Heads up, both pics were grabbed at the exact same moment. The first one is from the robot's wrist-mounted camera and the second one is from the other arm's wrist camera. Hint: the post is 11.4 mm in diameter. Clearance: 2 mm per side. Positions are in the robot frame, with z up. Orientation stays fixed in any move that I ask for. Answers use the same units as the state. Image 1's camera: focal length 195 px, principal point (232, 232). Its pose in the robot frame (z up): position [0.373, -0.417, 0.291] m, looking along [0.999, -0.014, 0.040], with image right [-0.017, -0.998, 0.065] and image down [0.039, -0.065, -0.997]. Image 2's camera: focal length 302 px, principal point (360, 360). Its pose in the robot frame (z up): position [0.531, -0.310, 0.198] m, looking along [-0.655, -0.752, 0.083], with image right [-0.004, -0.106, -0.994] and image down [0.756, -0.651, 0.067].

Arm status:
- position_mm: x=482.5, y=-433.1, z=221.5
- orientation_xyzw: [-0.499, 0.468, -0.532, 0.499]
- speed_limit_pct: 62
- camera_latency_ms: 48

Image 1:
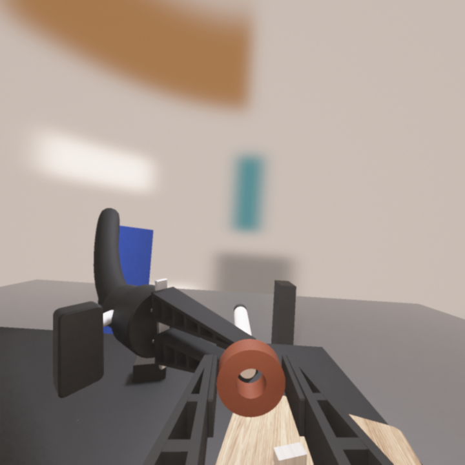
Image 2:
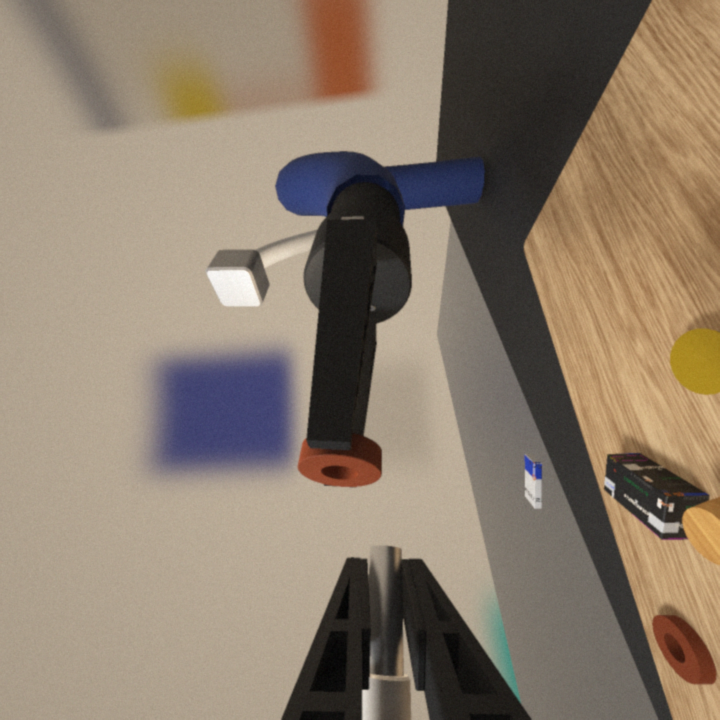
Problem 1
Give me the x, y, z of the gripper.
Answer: x=482.5, y=-433.1, z=221.5
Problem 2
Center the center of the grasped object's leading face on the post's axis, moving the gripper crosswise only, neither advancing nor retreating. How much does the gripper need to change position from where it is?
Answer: x=1.3, y=-2.7, z=-19.4
